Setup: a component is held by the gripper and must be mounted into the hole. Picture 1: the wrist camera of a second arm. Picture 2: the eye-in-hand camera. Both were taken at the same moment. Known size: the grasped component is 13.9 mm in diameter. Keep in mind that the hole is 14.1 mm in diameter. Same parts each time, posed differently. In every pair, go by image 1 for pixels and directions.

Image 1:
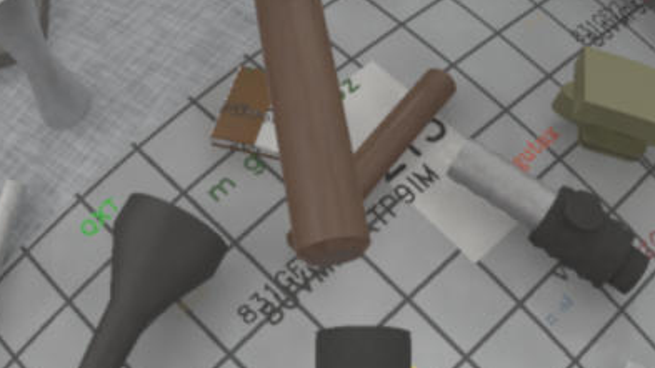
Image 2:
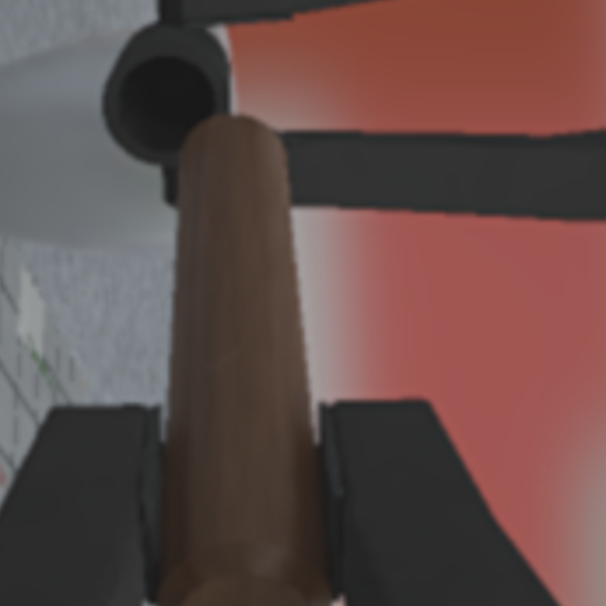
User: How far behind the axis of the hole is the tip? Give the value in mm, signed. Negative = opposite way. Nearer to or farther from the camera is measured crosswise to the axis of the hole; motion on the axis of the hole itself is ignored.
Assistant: -9.1
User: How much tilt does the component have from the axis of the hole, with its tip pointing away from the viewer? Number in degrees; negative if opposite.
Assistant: 0
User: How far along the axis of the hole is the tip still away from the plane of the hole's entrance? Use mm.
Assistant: 12.5 mm

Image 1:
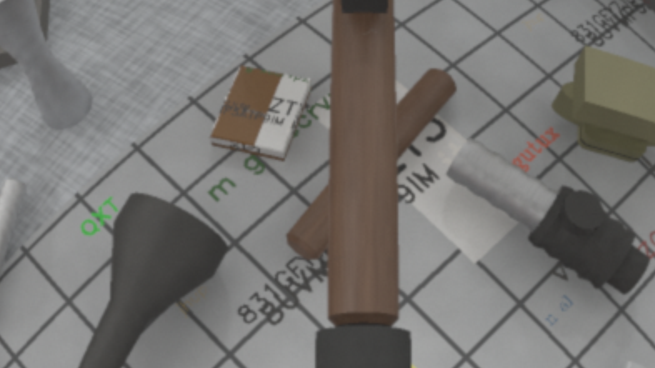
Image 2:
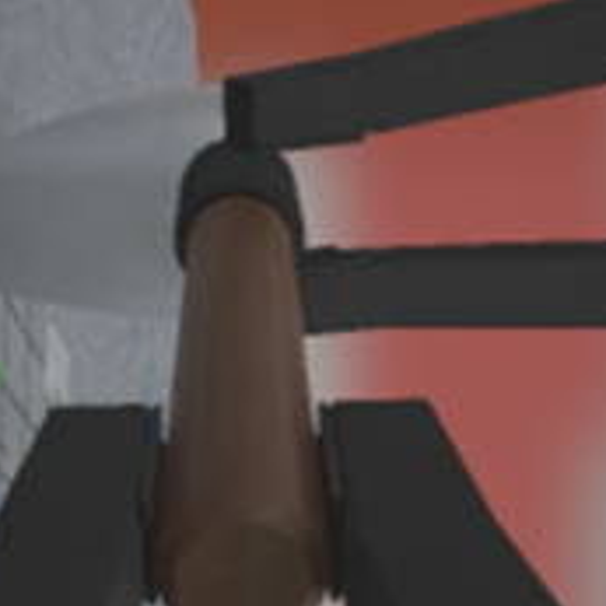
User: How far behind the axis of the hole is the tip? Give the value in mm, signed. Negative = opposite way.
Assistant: +0.1
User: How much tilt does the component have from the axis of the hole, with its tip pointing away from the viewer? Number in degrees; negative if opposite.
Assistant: 0
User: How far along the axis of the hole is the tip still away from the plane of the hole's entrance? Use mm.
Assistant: 1.2 mm

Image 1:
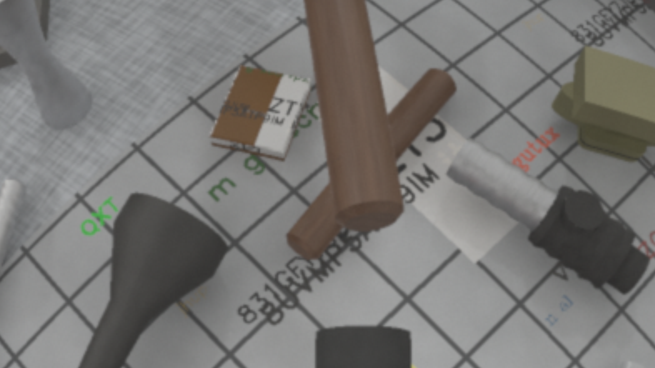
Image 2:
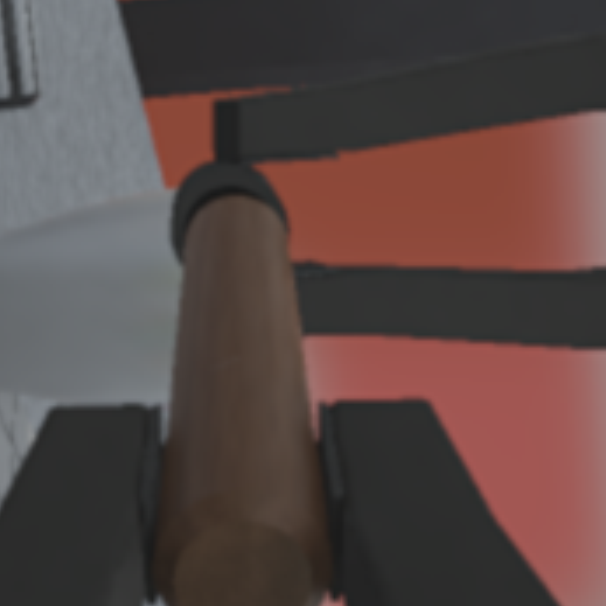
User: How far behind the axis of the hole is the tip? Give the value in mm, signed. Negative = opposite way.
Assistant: -0.3
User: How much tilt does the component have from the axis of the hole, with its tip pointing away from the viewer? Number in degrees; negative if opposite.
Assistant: -2
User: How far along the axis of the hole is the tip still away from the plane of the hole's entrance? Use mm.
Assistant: 22.4 mm
